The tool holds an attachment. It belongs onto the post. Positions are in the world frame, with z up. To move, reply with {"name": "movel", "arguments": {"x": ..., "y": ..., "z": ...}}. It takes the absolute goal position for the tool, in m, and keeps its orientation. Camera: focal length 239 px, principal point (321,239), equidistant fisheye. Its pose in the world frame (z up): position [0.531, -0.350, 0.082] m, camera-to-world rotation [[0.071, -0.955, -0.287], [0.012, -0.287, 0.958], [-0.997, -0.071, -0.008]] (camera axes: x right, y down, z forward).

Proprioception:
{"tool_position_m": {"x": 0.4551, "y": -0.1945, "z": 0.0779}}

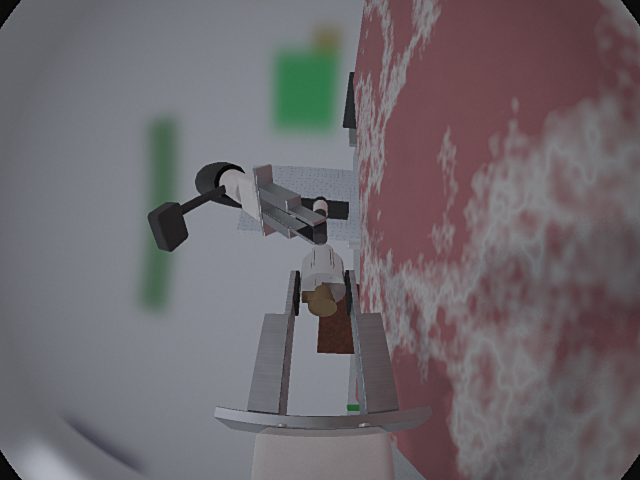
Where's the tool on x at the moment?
0.4551
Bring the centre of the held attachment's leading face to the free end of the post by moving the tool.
{"name": "movel", "arguments": {"x": 0.4582, "y": -0.1686, "z": 0.0804}}
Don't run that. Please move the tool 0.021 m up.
{"name": "movel", "arguments": {"x": 0.4551, "y": -0.1945, "z": 0.0989}}
